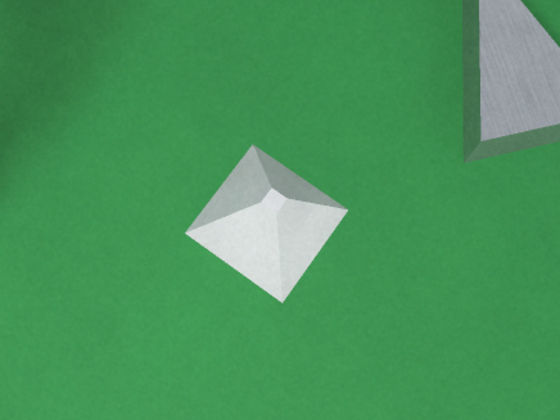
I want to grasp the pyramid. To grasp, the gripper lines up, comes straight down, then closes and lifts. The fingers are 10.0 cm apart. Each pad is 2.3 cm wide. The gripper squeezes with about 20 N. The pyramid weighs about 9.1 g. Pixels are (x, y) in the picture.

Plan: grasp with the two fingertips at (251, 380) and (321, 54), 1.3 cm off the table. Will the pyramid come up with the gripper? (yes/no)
no
